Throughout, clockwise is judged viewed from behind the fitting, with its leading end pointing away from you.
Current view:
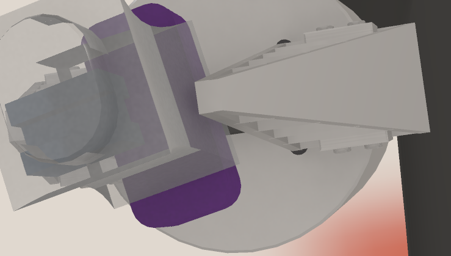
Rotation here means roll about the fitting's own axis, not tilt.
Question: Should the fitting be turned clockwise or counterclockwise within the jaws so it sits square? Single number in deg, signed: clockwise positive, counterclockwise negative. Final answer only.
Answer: -12
